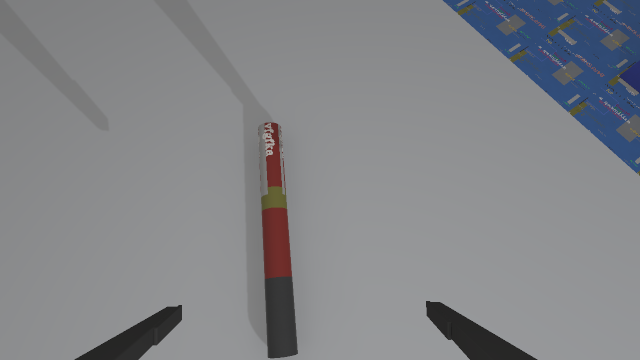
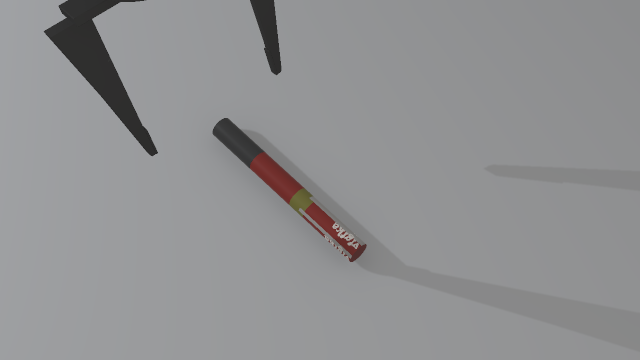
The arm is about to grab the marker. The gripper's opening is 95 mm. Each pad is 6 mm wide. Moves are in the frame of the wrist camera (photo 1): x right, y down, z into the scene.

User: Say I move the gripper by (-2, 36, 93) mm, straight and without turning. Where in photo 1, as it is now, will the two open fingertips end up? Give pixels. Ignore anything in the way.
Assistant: (238, 309) and (378, 307)

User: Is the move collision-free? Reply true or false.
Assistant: false
